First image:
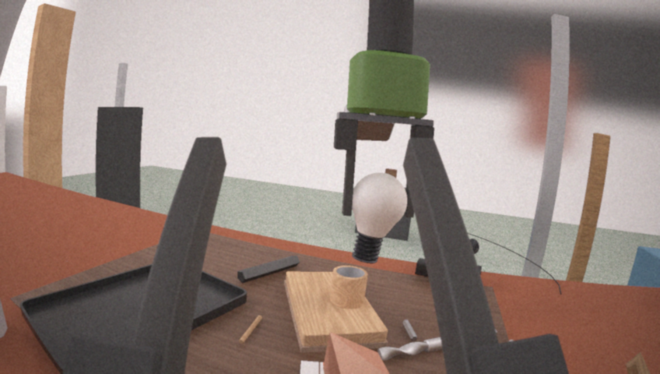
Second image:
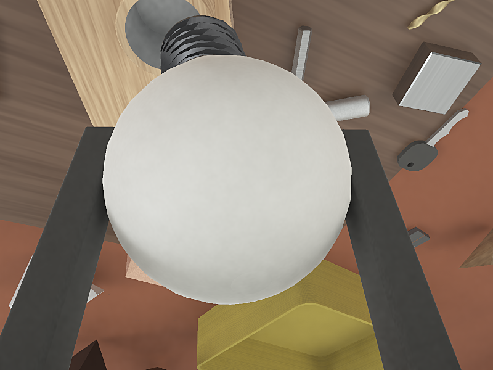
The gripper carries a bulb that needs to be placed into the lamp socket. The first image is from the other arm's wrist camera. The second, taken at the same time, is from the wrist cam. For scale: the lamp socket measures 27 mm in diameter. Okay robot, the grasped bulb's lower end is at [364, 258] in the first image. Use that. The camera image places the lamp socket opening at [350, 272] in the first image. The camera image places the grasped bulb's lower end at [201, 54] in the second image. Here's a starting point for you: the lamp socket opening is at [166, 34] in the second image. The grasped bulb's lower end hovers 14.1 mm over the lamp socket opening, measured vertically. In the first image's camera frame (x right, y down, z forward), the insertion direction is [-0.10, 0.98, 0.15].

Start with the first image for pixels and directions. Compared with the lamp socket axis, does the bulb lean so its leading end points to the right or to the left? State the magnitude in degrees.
Left, 7°
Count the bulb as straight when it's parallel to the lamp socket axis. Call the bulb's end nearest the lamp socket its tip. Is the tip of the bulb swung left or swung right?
It's swung left.
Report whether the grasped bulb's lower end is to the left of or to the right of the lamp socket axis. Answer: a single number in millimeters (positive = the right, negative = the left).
11.6
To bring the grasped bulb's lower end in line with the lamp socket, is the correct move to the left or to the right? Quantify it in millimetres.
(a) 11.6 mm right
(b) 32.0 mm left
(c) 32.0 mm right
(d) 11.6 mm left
d
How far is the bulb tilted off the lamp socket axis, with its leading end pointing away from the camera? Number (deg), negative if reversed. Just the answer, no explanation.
-2
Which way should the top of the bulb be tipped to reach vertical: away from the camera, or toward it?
toward
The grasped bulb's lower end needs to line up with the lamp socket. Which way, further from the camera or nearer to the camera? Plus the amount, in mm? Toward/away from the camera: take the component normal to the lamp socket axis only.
Nearer, 2.9 mm
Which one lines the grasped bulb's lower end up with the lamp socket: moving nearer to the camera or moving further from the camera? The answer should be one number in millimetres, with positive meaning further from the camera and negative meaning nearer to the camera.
-2.9
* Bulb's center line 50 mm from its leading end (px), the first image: [377, 208]
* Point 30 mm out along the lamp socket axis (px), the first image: [354, 242]
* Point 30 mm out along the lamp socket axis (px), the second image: [158, 82]
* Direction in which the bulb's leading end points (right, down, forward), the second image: [-0.18, -0.70, 0.69]
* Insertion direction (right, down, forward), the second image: [-0.06, -0.72, 0.70]
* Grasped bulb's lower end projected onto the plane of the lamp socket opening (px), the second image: [201, 33]
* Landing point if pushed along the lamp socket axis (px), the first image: [362, 272]
